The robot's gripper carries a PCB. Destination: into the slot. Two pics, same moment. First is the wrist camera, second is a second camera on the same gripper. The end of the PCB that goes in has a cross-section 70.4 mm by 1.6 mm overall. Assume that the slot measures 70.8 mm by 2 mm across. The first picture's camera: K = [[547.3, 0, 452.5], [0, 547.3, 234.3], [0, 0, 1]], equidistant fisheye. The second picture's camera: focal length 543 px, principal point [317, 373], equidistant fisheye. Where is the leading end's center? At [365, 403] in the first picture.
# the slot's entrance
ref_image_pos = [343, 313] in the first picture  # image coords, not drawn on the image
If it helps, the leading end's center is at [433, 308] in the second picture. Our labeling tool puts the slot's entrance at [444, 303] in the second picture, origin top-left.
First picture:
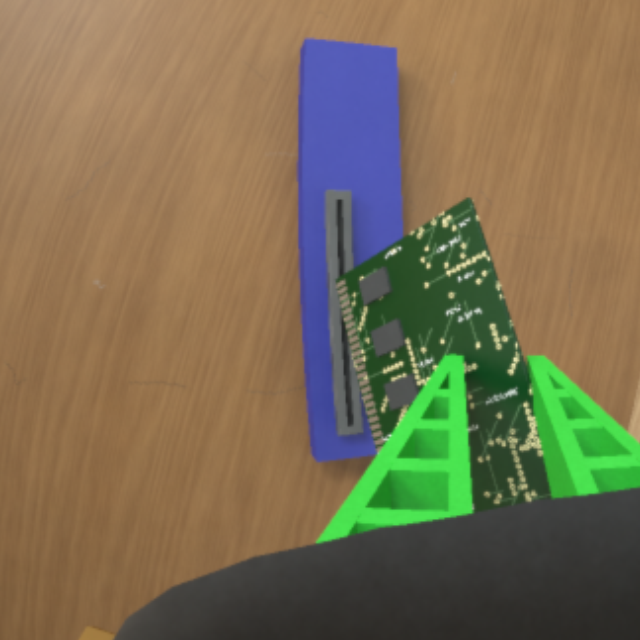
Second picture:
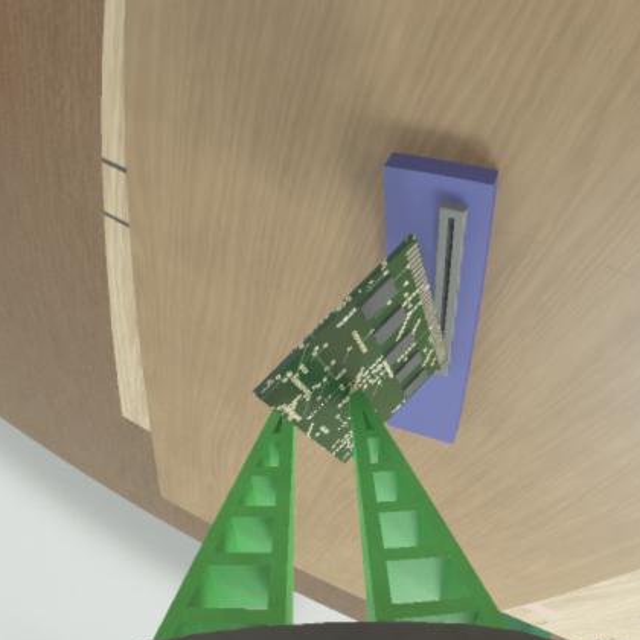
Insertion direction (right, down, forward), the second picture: [0.40, -0.74, 0.54]
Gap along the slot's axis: 26.2 mm
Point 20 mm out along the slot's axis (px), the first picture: [361, 315]
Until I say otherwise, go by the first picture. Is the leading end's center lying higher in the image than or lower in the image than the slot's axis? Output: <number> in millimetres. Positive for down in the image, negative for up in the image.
23.2
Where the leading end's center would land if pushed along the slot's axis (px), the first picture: [341, 388]
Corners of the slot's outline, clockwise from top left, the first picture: [336, 202], [342, 202], [353, 422], [347, 423]
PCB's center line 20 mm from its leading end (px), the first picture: [419, 383]
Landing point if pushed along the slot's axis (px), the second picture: [455, 251]
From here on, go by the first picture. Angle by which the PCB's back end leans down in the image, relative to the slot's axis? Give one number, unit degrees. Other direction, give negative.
-22
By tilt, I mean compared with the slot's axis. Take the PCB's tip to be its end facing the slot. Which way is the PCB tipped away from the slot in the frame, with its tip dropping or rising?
dropping
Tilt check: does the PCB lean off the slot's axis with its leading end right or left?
Left
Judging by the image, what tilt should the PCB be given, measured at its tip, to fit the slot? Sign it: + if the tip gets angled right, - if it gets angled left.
26°
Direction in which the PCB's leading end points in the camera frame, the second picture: [0.70, -0.71, 0.04]
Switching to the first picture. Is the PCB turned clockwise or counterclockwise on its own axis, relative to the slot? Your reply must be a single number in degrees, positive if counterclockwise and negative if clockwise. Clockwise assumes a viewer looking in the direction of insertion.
0
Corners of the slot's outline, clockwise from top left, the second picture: [447, 220], [454, 221], [440, 368], [435, 367]
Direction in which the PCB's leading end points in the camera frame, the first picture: [-0.74, 0.43, 0.51]
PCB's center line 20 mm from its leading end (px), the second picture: [384, 359]
